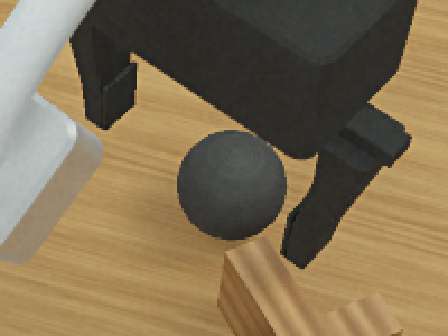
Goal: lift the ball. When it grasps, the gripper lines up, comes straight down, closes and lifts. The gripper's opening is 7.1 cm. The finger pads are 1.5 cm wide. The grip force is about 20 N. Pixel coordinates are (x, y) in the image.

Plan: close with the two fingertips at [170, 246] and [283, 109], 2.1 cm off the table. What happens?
It's held firmly, and lifts cleanly.
